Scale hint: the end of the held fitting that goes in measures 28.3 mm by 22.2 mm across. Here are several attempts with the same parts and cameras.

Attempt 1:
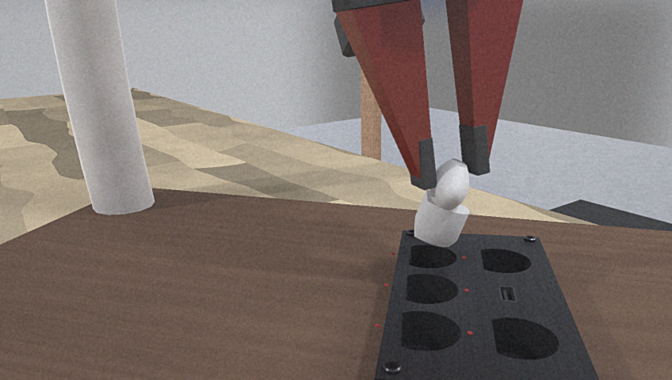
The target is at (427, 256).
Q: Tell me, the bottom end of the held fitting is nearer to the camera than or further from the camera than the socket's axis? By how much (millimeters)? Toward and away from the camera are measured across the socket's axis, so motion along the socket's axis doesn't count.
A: 0.1 mm nearer
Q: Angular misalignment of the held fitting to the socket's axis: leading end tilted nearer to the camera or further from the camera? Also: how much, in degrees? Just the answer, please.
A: 4° nearer
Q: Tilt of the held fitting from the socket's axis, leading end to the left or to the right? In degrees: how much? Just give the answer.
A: 20° left
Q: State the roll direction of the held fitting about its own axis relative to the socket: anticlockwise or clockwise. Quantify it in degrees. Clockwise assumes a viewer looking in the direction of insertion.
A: 2° anticlockwise
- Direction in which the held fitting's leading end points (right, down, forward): [-0.34, 0.90, 0.27]
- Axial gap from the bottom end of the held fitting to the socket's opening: 11.5 mm

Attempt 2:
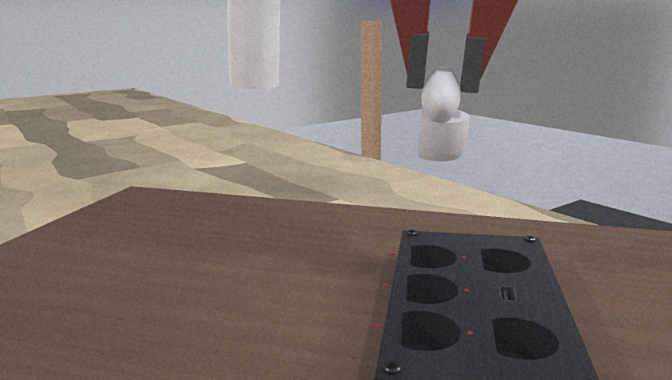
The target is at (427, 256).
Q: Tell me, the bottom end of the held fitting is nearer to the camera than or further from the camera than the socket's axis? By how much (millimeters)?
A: 0.9 mm further
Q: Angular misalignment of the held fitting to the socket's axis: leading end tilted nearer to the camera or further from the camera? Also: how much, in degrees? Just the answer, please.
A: 5° further
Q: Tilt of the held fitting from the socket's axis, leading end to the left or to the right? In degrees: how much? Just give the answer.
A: 4° left
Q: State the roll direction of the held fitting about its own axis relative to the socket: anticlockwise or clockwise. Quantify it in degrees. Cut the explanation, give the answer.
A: 0°
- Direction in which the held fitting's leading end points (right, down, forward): [-0.04, 0.92, 0.39]
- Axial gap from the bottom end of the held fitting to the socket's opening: 53.6 mm

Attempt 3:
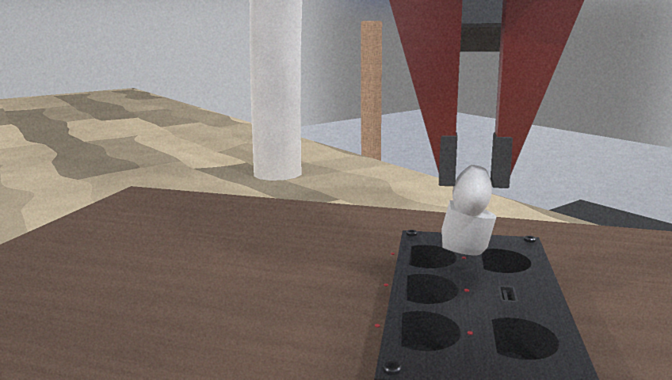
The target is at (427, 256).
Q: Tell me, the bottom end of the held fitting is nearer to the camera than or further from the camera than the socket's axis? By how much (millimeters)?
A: 5.9 mm nearer
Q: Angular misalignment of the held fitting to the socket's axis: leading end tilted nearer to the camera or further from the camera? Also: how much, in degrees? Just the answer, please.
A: 7° nearer
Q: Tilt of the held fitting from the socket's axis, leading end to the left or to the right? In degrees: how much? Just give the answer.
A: 12° left
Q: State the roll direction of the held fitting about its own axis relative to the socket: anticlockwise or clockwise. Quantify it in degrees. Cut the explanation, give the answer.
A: 0°
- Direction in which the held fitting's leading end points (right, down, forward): [-0.22, 0.95, 0.21]
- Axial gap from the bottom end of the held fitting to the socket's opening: 9.1 mm

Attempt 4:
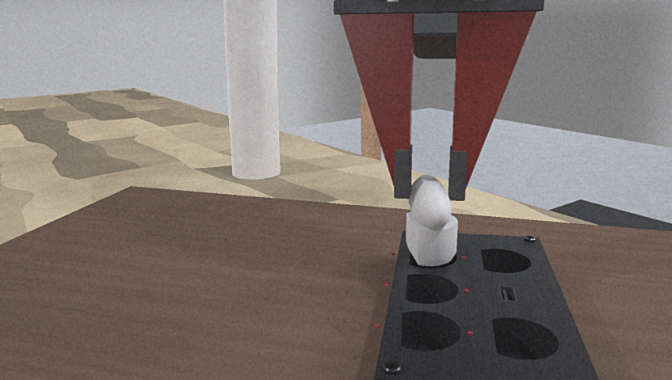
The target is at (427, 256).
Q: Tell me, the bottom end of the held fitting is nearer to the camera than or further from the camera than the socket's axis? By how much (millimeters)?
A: 3.3 mm nearer
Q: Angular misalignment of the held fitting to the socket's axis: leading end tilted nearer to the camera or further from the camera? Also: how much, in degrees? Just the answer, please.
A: 0°
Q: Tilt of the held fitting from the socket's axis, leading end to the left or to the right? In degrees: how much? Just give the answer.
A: 0°
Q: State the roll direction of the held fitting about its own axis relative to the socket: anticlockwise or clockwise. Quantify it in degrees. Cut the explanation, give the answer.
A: 17° anticlockwise
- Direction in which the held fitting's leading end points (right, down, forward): [0.02, 0.96, 0.29]
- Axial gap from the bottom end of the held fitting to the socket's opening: 1.7 mm

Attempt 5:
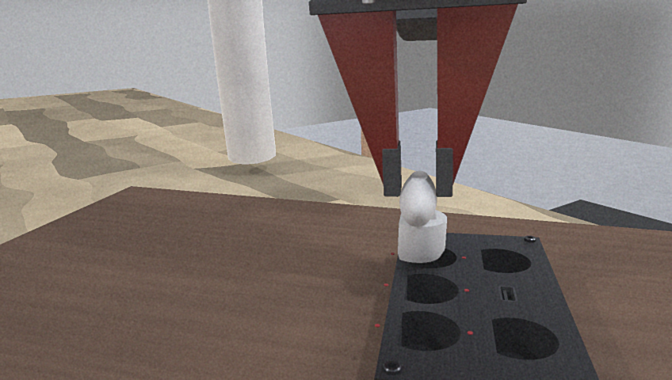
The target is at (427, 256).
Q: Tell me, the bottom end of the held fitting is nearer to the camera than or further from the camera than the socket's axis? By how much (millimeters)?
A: 6.4 mm nearer
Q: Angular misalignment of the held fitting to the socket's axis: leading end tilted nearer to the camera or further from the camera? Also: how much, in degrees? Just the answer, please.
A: 0°
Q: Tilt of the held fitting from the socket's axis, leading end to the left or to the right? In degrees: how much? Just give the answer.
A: 1° left
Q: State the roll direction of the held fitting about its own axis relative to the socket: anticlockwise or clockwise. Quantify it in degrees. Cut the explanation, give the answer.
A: 0°
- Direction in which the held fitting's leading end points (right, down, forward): [-0.01, 0.95, 0.30]
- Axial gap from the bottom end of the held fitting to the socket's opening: 4.5 mm

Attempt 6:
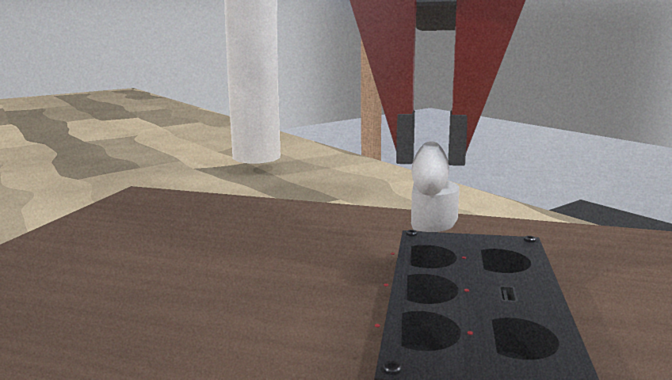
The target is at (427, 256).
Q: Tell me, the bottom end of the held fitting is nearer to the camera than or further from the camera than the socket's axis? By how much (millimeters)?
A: 0.0 mm
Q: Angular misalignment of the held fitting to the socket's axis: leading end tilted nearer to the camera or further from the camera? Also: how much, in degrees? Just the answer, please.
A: 0°
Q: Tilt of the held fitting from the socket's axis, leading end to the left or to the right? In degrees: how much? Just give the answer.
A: 0°
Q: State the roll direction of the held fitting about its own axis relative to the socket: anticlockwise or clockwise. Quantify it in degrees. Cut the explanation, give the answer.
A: 0°
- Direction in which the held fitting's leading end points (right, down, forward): [0.02, 0.96, 0.29]
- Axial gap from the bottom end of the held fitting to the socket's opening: 17.9 mm

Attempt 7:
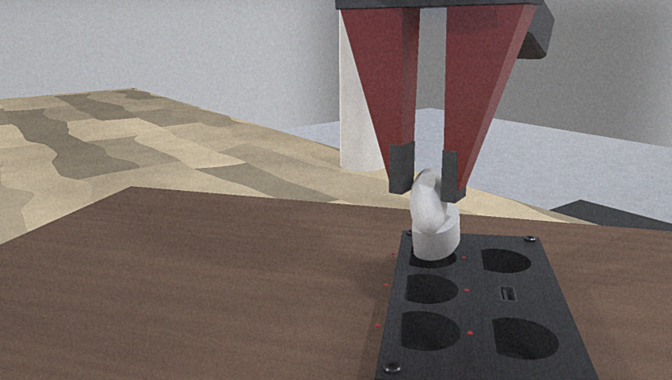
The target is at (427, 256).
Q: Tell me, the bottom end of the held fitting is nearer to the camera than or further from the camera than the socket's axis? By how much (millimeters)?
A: 2.2 mm further
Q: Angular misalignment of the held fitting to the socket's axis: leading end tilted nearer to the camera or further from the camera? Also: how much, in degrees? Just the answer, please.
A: 21° further
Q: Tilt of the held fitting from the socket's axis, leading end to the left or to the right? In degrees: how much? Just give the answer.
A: 5° right
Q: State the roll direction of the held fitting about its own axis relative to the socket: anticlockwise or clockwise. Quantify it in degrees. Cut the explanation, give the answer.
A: 0°
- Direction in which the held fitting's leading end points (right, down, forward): [0.15, 0.79, 0.60]
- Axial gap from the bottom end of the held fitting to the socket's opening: 6.3 mm

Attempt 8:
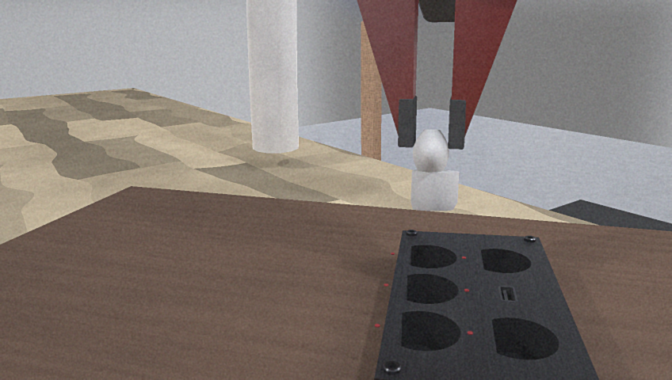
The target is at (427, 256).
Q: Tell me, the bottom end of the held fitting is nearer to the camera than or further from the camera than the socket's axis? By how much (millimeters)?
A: 7.1 mm further
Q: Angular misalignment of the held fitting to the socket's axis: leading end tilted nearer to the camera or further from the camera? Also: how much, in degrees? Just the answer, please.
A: 12° nearer
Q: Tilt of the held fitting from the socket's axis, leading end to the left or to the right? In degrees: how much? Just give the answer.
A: 0°
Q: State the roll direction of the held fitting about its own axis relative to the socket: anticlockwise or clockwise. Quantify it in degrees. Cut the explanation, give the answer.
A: 3° clockwise
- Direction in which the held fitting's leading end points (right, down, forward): [-0.03, 1.00, 0.09]
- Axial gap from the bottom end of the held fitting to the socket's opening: 23.3 mm
